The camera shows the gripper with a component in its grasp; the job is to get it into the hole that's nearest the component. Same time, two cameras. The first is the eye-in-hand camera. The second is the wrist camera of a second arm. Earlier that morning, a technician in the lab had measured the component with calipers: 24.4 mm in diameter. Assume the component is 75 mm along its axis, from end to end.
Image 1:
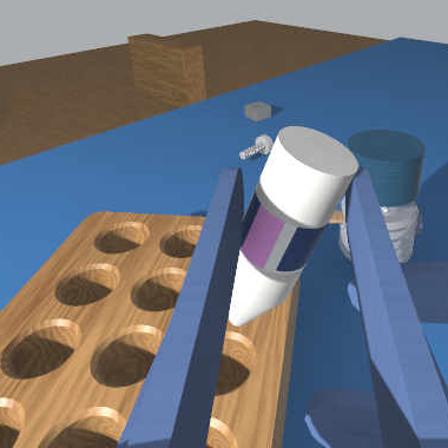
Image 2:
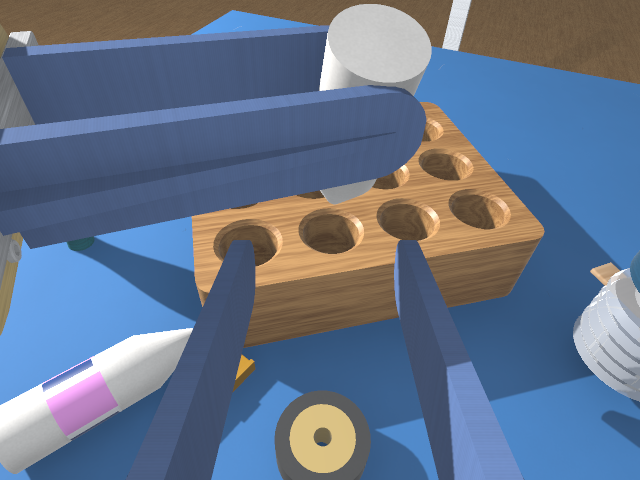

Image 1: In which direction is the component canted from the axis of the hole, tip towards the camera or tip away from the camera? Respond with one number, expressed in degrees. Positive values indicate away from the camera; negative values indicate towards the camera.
7

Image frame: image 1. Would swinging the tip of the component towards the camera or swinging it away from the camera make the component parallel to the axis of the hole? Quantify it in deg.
Towards, 7°

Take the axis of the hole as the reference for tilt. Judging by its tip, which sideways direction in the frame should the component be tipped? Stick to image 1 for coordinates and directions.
Right

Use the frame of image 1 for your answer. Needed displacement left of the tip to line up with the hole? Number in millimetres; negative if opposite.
7.9

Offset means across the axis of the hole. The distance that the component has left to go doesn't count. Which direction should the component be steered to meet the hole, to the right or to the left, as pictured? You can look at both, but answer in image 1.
It should be steered to the left.

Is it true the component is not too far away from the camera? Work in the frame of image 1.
Yes

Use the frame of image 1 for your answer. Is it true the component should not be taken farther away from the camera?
No
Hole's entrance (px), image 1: (220, 361)
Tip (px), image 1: (237, 319)
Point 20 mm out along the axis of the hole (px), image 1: (215, 325)
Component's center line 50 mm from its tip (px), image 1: (286, 215)
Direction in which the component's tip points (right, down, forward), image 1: [-0.37, 0.80, 0.47]
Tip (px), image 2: (334, 197)
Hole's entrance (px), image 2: (331, 230)
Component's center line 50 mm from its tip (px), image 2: (359, 112)
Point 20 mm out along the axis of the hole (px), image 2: (333, 195)
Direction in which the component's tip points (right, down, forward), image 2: [-0.12, 0.39, 0.91]
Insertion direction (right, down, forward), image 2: [-0.04, 0.70, 0.71]
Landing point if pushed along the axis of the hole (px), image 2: (330, 245)
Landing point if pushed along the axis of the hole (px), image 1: (241, 369)

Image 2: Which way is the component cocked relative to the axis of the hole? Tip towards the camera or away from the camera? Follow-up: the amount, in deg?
Away, 21°

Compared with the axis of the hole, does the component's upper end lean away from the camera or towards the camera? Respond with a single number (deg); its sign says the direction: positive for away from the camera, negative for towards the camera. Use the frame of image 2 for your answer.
-21
